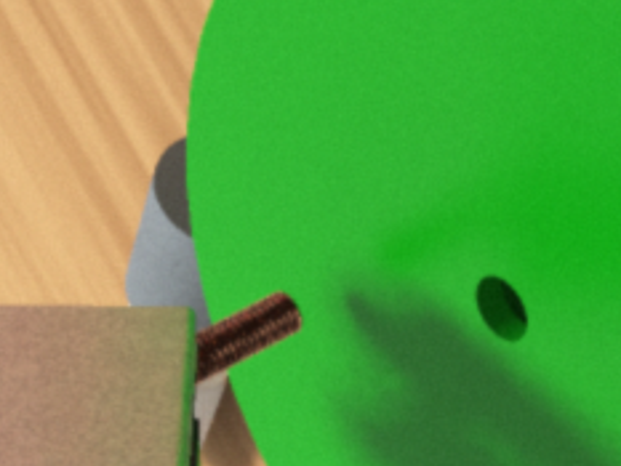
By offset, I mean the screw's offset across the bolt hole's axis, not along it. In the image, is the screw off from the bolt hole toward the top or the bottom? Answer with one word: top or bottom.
top
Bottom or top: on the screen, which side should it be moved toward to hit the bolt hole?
bottom
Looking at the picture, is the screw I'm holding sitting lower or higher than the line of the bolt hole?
higher
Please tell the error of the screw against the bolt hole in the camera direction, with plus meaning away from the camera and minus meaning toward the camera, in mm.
+14.2 mm
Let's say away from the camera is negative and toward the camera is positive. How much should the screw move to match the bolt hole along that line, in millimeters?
+14.2 mm
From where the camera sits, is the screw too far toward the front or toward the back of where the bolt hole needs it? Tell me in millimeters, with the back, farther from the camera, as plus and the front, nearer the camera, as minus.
+14.2 mm
